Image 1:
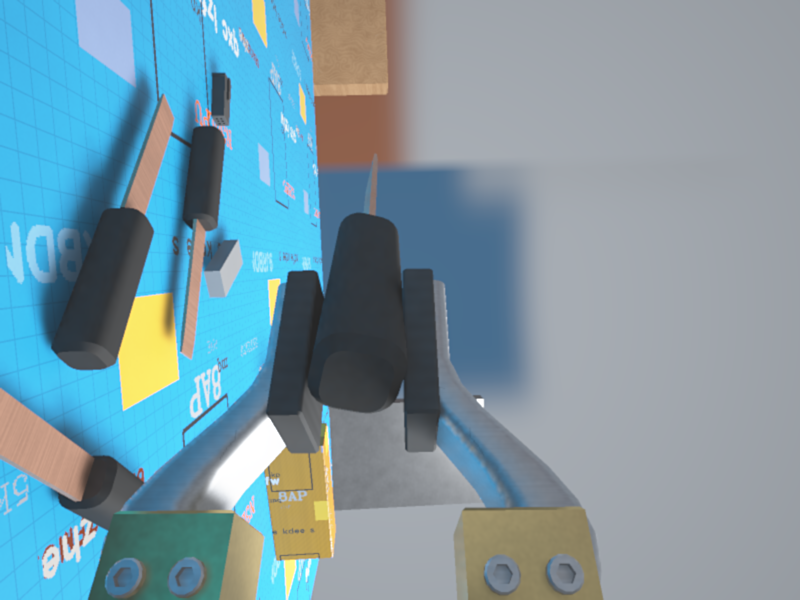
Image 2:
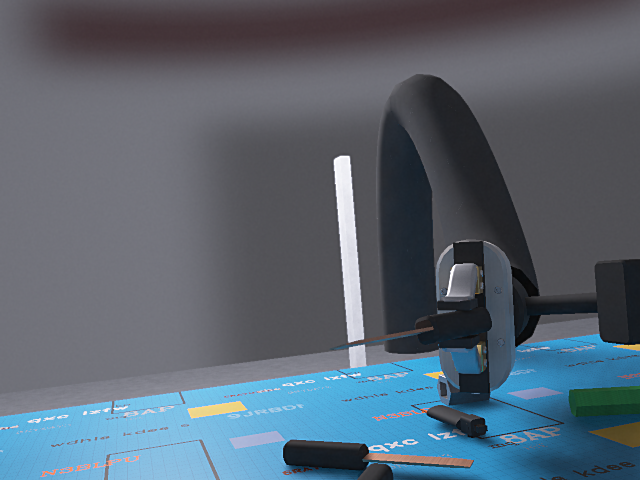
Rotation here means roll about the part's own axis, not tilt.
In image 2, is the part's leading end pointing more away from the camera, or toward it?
Toward

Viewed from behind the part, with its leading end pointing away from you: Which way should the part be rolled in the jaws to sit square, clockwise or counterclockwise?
Counterclockwise

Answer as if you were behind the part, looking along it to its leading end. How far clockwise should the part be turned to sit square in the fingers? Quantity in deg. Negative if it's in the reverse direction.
-15.4

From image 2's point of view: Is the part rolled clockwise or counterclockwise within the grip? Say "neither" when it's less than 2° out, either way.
Counterclockwise

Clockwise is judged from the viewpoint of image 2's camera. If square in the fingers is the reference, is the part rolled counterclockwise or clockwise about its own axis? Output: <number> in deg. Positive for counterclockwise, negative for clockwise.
15.4
